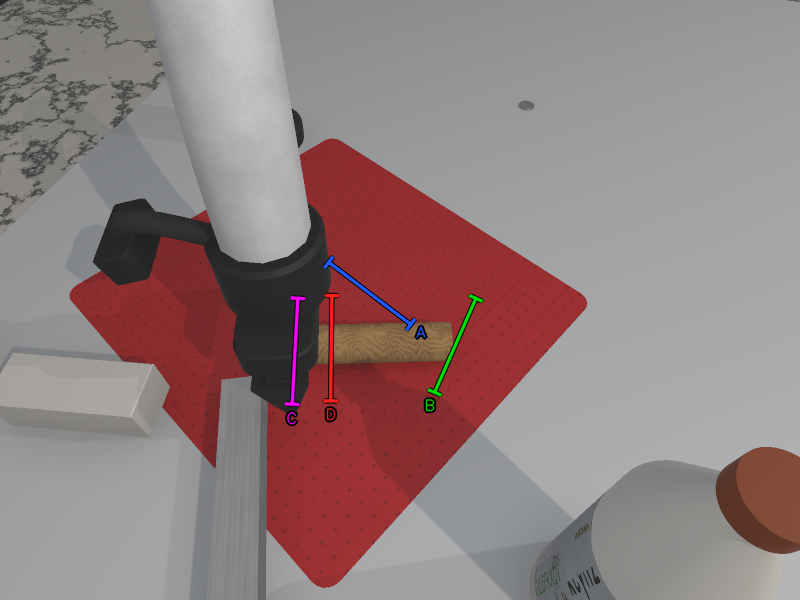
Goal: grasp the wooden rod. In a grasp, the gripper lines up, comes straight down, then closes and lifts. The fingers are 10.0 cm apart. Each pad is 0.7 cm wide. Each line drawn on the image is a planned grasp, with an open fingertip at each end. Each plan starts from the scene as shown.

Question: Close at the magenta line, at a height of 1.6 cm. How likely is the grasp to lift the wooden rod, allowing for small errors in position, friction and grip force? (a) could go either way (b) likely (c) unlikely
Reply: b

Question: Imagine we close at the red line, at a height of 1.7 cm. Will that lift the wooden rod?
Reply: Yes
